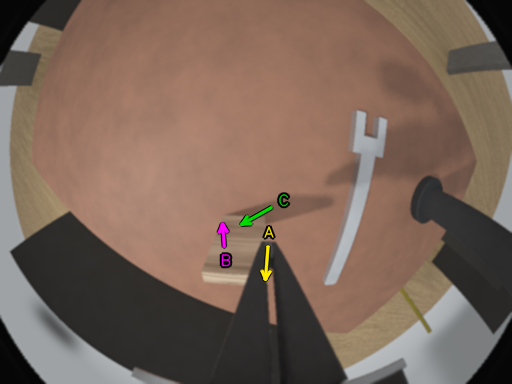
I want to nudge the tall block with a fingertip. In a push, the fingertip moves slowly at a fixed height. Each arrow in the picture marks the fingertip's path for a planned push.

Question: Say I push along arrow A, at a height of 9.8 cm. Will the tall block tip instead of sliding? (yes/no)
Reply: yes
